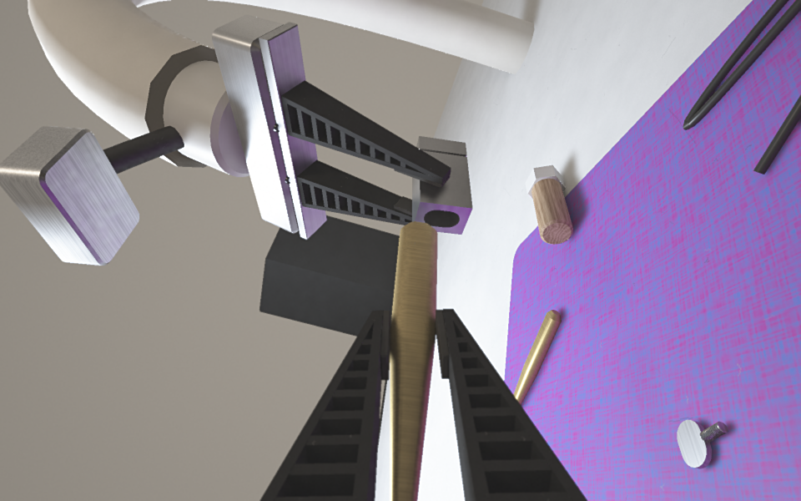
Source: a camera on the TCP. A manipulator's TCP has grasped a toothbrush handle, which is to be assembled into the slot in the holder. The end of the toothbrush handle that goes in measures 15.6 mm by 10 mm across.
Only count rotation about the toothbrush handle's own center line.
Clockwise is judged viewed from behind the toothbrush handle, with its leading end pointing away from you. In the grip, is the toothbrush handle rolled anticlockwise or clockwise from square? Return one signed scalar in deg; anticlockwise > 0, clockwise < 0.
-10
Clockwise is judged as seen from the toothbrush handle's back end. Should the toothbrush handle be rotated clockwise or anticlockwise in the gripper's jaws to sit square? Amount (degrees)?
Anticlockwise, 10 degrees
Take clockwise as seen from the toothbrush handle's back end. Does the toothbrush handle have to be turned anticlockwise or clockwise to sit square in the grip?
Anticlockwise
